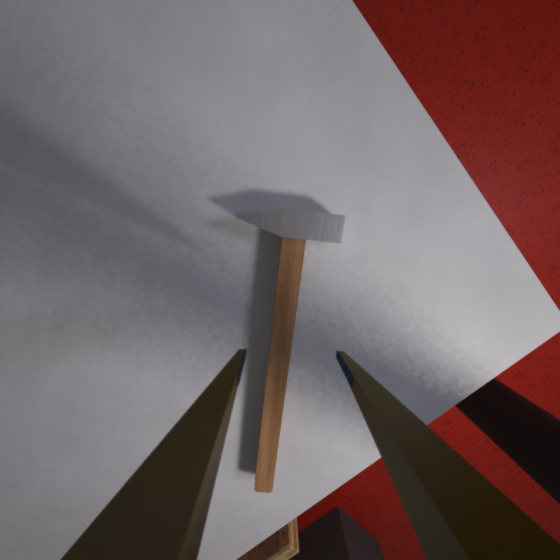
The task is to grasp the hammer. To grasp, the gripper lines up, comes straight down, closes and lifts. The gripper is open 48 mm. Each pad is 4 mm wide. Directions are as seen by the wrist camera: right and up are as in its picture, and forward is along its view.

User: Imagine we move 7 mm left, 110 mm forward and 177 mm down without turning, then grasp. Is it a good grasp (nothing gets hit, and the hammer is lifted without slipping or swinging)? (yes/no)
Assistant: no

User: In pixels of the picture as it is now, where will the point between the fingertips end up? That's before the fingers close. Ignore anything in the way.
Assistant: (279, 482)
